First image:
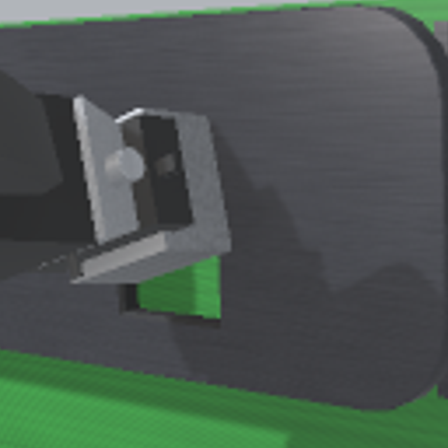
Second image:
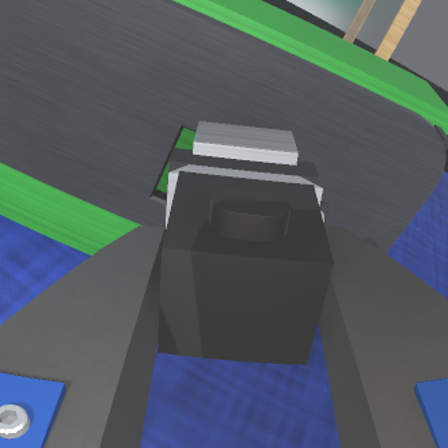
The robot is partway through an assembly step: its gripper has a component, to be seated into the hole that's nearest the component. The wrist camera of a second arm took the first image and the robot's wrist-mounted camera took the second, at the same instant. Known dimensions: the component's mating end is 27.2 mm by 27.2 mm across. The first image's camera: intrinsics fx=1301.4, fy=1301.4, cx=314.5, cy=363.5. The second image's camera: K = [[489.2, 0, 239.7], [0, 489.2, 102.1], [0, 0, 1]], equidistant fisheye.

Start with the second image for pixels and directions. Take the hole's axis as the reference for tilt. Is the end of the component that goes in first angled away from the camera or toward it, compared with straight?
away

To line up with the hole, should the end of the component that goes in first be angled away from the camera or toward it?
toward

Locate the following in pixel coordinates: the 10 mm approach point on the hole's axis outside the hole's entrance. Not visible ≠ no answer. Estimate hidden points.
(205, 199)

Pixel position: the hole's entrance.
(208, 181)

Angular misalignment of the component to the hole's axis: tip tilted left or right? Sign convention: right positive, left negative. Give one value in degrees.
-1.3

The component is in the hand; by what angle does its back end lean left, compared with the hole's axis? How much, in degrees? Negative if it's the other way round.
-1.3

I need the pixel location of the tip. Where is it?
(240, 167)

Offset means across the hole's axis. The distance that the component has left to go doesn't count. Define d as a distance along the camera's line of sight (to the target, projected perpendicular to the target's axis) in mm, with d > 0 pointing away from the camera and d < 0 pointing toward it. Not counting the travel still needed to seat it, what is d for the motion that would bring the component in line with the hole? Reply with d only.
8.4

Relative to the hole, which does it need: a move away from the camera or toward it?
away

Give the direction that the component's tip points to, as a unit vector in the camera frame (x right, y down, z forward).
[0.00, -0.27, 0.96]

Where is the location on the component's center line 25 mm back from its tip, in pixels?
(240, 205)

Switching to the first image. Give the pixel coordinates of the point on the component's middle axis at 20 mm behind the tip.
(100, 198)

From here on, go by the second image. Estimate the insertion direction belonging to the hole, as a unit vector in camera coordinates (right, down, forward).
[0.04, -0.40, 0.92]

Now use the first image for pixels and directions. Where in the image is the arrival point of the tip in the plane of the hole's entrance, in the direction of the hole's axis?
(184, 201)

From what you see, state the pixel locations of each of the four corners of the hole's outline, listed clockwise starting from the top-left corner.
(114, 182), (211, 186), (217, 324), (122, 311)

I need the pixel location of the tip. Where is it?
(175, 202)

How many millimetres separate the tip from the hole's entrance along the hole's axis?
2.6 mm

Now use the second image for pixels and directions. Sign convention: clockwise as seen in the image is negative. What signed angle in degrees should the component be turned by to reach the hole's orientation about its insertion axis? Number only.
-17.9

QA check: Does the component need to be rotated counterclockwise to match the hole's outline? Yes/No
No

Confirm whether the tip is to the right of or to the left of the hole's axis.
right

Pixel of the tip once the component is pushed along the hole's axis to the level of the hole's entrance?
(240, 162)

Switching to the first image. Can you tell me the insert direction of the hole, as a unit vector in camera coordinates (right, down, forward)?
[0.62, -0.19, 0.76]

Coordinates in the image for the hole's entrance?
(164, 251)

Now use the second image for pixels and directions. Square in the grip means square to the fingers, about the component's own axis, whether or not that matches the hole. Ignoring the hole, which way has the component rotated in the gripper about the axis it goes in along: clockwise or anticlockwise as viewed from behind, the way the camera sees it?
clockwise

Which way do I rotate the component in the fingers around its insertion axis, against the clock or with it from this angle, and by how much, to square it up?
Against the clock, 6.7°
